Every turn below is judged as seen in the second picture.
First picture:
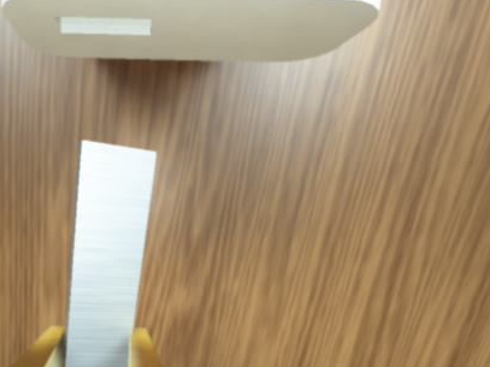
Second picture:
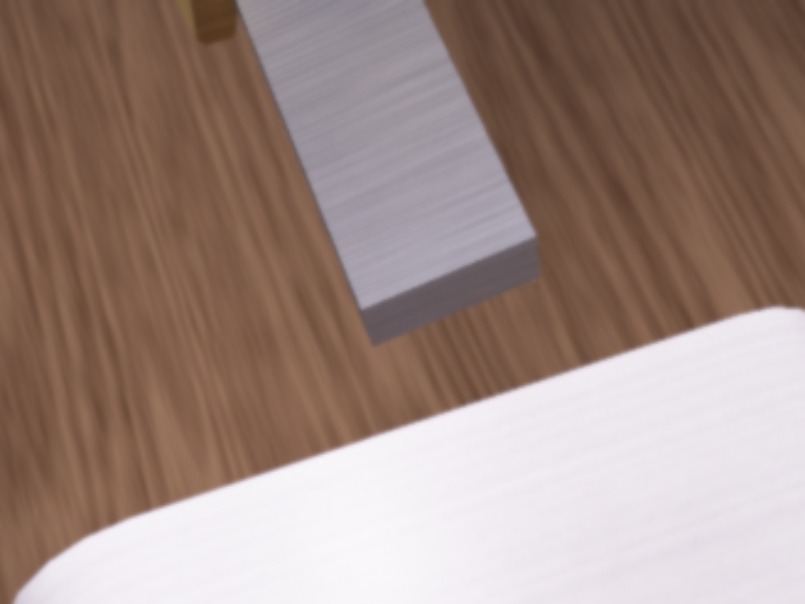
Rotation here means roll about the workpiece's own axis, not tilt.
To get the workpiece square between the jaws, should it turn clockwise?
yes
